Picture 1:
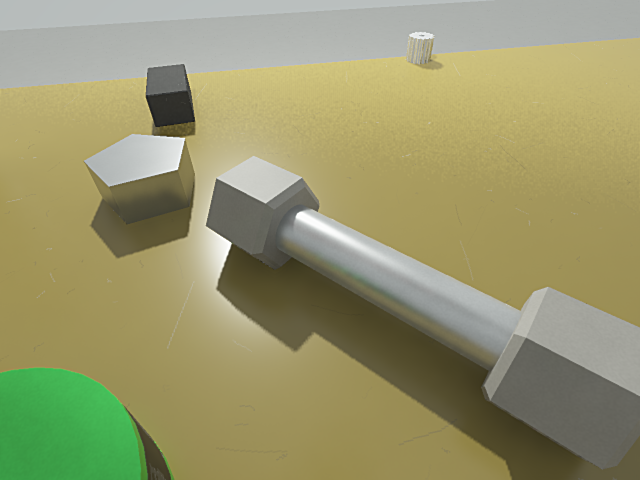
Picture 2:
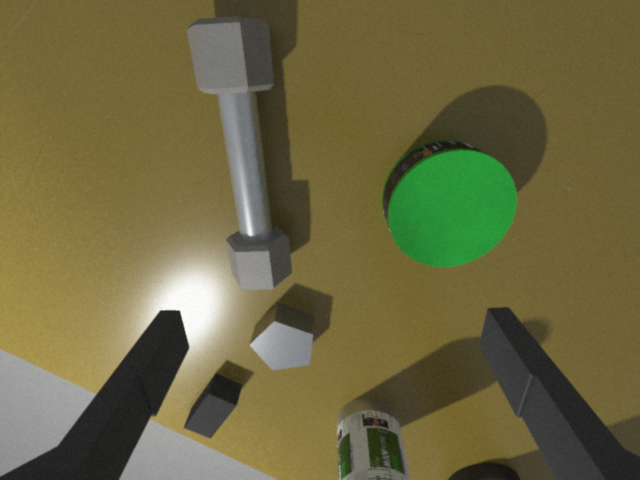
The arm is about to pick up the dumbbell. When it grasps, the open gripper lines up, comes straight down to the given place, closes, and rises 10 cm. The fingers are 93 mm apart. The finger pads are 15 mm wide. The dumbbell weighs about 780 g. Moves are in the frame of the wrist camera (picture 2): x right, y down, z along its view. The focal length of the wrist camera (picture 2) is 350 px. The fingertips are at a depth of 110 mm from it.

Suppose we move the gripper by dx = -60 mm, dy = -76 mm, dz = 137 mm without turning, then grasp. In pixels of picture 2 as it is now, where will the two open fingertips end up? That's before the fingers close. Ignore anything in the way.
(174, 173) and (305, 170)

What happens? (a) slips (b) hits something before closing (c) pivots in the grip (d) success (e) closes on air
d

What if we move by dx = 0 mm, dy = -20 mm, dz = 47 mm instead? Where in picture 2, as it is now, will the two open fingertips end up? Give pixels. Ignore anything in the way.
(225, 258) and (433, 255)

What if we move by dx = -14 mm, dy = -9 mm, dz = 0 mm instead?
(140, 300) and (436, 297)

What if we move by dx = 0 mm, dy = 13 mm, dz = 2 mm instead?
(187, 369) and (480, 368)
